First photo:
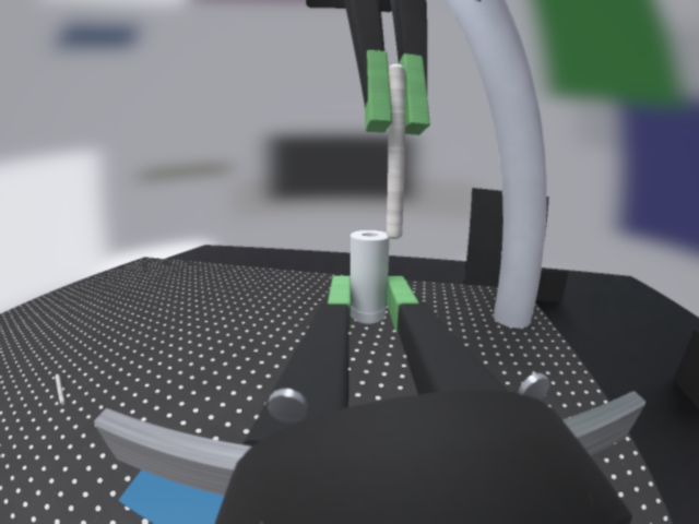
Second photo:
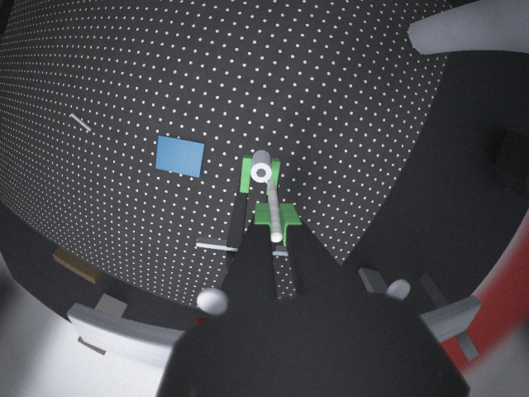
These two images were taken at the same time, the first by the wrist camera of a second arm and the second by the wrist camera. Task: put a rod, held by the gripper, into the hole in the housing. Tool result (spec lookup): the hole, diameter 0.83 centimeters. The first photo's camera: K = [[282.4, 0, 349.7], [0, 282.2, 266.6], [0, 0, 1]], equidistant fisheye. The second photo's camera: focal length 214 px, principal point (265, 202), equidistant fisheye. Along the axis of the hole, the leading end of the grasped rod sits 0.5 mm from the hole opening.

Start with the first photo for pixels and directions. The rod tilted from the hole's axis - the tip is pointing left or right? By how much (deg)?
0.0°
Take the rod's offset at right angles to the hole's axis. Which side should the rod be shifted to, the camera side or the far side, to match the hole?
The far side, 6.7 mm.
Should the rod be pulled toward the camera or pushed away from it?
pushed
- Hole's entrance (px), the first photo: (370, 234)
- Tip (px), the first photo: (394, 237)
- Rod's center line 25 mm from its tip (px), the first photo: (396, 180)
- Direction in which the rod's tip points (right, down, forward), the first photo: [0.00, 0.94, 0.34]
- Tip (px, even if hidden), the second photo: (271, 183)
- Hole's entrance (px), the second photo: (261, 173)
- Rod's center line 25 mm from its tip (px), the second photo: (272, 196)
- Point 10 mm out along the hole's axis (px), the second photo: (261, 177)
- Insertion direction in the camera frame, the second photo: [-0.01, -0.49, 0.87]
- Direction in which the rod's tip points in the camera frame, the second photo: [-0.01, -0.49, 0.87]
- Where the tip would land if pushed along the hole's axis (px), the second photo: (271, 182)
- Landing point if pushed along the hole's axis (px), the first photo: (394, 239)
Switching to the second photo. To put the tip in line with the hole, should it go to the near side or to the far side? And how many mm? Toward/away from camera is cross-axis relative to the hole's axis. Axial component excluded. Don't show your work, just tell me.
9.4 mm to the near side
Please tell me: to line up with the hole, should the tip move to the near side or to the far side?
Near side
